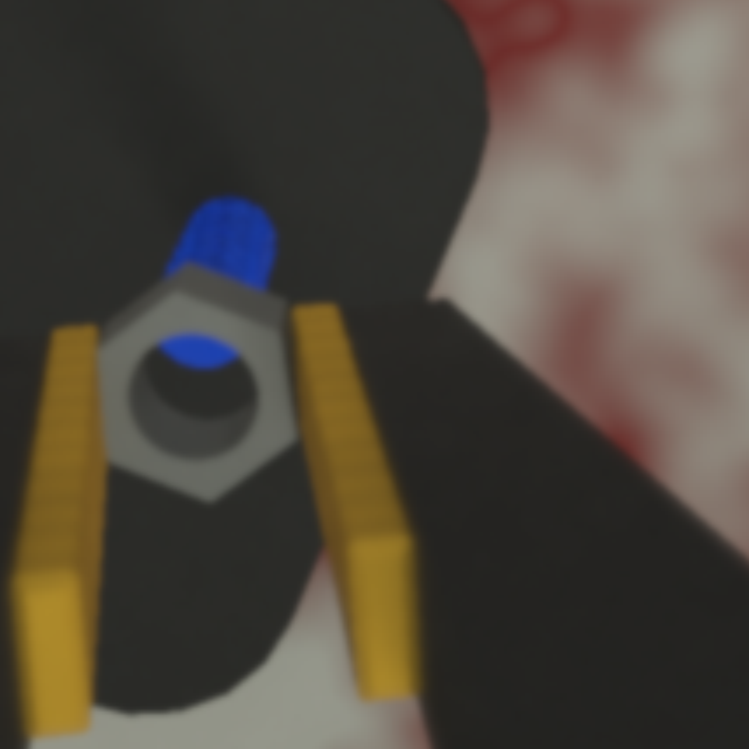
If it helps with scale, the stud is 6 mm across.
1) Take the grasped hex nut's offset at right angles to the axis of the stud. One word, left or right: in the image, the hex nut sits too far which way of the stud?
right
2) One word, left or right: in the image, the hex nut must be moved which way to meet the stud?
left
